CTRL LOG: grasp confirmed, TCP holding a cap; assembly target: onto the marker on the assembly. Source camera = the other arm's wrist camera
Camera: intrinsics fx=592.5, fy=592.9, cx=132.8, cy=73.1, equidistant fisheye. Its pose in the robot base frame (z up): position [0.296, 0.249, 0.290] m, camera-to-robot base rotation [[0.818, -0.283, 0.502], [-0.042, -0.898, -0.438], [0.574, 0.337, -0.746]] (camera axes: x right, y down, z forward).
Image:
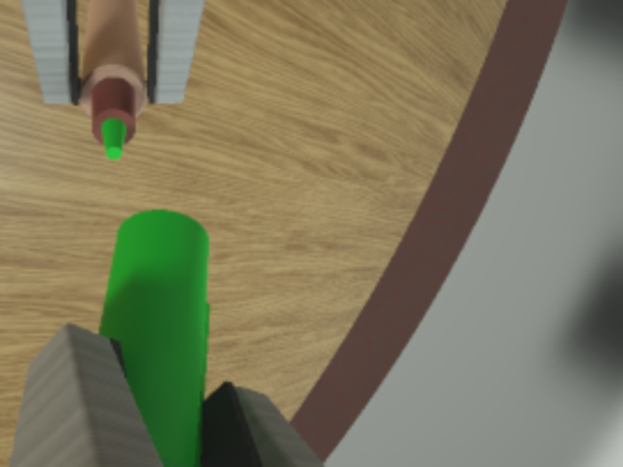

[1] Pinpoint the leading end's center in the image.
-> (163, 238)
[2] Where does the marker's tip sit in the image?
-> (113, 153)
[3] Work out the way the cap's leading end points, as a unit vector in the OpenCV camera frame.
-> [0.12, -0.57, 0.81]
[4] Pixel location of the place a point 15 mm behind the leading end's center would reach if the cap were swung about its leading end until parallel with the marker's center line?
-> (172, 317)
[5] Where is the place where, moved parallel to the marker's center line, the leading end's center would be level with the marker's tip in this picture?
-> (151, 138)
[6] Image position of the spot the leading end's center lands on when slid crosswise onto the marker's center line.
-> (115, 255)
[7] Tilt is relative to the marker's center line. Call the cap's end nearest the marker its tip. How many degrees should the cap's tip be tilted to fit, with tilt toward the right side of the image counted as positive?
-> -10°
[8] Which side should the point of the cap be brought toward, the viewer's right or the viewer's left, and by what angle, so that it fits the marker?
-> The viewer's left, 10°
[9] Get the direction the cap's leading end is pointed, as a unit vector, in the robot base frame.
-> [0.67, 0.15, -0.73]
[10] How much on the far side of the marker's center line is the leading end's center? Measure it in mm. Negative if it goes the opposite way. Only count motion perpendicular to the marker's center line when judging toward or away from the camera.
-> -2.9
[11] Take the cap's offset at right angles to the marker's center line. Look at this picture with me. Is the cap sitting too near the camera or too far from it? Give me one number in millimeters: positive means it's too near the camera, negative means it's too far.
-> +2.9 mm
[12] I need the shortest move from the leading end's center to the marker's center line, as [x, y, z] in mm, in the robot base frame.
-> [-5.9, -2.9, -3.8]
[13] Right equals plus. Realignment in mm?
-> -7.0 mm
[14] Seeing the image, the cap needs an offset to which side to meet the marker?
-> The left
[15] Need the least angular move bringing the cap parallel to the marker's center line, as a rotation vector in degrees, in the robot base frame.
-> [-7, 9, -5]
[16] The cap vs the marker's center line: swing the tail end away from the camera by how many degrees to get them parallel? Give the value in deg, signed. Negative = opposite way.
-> -9
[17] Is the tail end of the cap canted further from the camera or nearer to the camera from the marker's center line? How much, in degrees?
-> 9 degrees further
